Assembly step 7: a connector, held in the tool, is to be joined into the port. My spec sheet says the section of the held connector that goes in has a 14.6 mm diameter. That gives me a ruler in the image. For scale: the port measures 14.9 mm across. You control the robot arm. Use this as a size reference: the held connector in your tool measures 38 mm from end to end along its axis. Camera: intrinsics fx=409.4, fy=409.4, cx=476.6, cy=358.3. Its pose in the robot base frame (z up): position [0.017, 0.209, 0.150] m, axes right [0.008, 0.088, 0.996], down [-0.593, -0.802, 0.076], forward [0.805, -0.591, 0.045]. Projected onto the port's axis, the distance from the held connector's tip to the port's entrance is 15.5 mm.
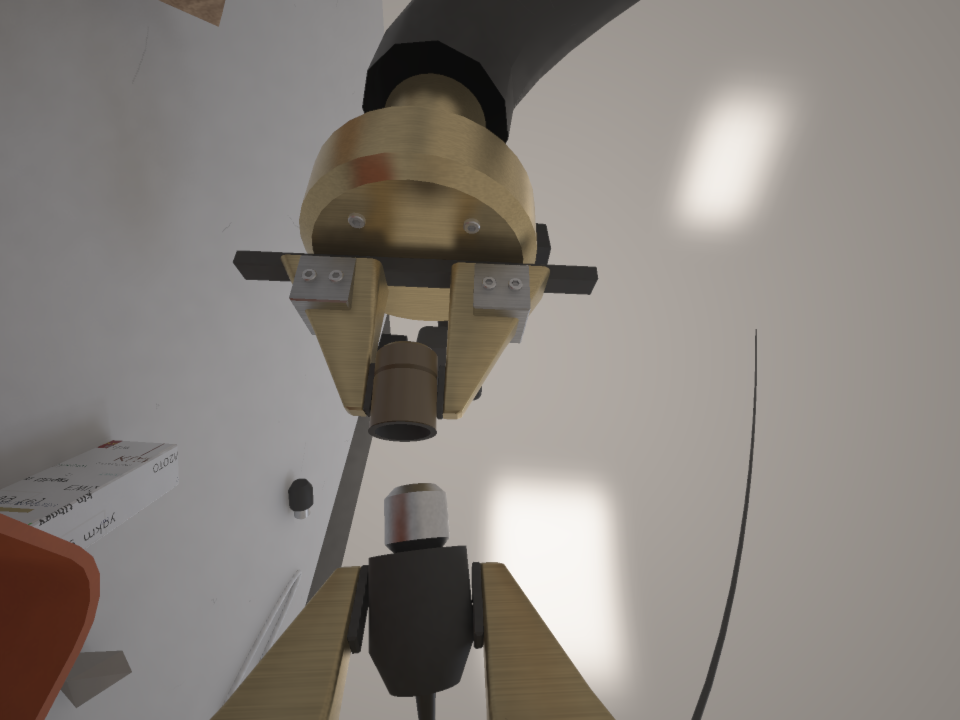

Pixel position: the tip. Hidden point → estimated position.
(415, 487)

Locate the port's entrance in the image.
(402, 432)

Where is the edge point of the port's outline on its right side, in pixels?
(430, 432)

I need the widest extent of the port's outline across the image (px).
56 px

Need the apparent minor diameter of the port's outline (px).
16 px

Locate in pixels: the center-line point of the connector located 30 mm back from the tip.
(422, 637)

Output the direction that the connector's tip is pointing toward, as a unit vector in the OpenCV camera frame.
[-0.12, -0.89, 0.44]

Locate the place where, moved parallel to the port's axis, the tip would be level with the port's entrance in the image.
(417, 424)

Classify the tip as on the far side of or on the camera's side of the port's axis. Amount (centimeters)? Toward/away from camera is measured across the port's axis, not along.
Camera's side, 0.7 cm

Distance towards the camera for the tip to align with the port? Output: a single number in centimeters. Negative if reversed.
-0.7

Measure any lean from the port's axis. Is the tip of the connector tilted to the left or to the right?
The tip is tilted to the left.

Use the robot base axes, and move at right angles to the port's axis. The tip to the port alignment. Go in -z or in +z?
-z

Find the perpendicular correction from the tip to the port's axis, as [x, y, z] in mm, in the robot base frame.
[2.7, -6.2, -4.3]
